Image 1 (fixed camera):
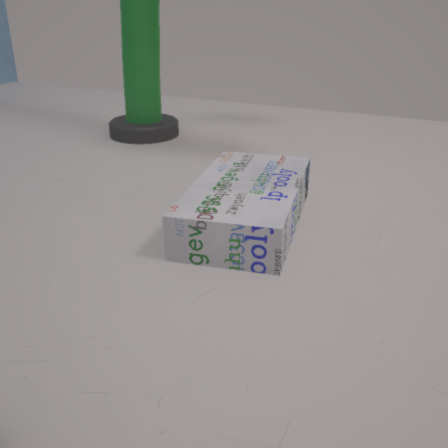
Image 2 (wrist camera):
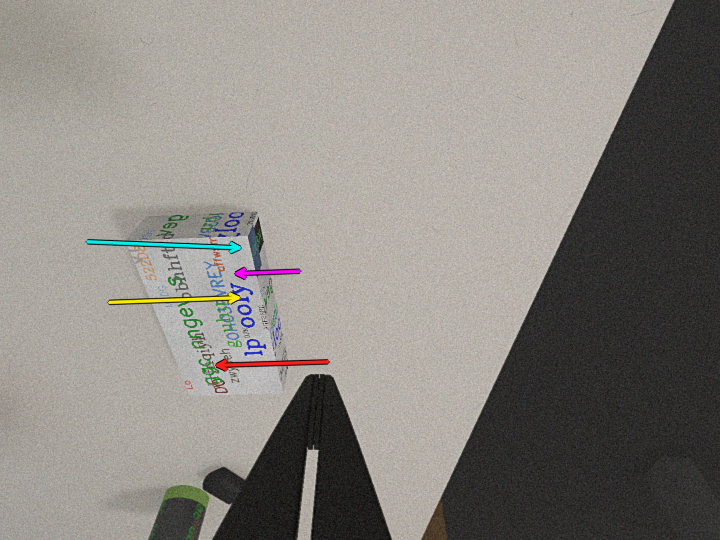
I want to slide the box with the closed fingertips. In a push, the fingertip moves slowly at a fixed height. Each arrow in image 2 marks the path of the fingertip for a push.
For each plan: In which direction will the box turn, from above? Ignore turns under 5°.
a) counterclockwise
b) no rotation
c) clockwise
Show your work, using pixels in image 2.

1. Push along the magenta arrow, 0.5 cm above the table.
Center of mass: (220, 312)
Path: (299, 271) to (236, 273)
Looking along the push, its line passes 2.9 cm right of the center of mass.
Pushing on the right turns it counterclockwise.
Answer: a
